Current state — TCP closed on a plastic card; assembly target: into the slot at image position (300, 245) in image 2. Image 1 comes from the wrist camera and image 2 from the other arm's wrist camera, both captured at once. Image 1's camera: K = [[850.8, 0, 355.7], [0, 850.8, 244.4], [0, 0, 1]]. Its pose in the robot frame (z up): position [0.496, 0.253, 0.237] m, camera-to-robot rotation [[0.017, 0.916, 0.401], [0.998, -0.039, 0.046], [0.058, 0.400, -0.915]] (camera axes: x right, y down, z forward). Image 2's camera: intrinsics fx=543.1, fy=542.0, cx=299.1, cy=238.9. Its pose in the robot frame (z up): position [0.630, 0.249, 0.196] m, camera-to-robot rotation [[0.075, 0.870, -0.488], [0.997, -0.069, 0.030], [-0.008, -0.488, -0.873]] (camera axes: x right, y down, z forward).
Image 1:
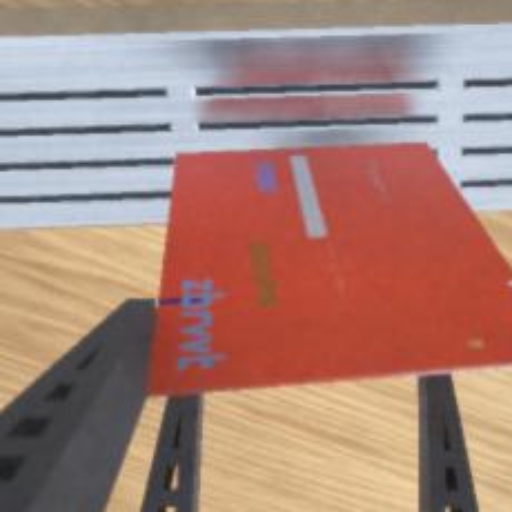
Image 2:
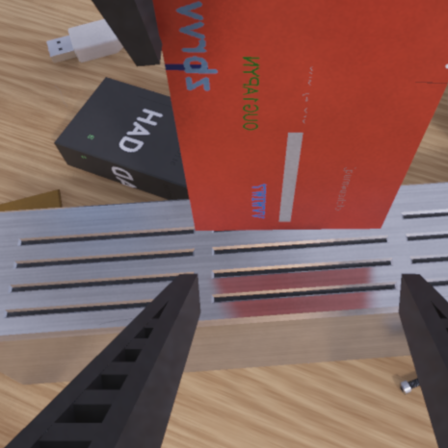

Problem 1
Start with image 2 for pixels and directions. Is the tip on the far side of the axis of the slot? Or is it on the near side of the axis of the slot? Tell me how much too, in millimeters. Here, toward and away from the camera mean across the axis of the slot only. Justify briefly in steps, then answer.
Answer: Image 2: tip at (289, 228), slot at (300, 245)
Image 1: tip at (303, 148), slot at (317, 124)
Let g be the gap along the axis, d the offset away from image 2's camera, and s the offset to the right in image 2
s ≈ -3.3 mm
In image 2 it looks 4.8 mm out along the axis: 0.48 g + 0.88 d + 0.02 s = 4.8
In image 1 it looks 5.1 mm out along the axis: 0.27 g - 0.96 d + 0.07 s = 5.1
Solving: g = 13.4 mm, d = -1.8 mm
=> 1.8 mm to the near side
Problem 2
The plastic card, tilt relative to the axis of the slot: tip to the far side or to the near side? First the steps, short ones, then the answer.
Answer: If it were straight, the plastic card would be seen about 30° from end-on
It's seen about 28° from end-on
Its back end leans 30 - 28 = 2° to the near side, so its tip points to the far side
=> far side
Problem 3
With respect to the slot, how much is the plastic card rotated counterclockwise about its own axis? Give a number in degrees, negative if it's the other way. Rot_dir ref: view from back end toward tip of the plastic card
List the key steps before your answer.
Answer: Across its tip, its midline runs from (200, 229) to (375, 227)
Matched to the slot, that would run from (200, 231) to (375, 226)
So it's rolled about 1° clockwise
=> -1
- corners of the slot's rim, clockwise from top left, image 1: (201, 124), (433, 117), (432, 123), (201, 131)
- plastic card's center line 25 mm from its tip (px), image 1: (315, 193)
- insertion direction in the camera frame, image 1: [-0.06, -0.40, 0.91]
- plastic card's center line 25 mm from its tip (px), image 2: (296, 181)
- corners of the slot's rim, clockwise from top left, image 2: (216, 248), (384, 237), (385, 241), (216, 253)
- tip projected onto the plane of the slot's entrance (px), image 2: (290, 250)
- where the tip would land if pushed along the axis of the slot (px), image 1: (303, 131)
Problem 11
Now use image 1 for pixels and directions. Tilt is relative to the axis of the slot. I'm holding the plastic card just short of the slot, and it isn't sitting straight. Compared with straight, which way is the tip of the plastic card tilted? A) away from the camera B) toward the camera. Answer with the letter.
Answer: B
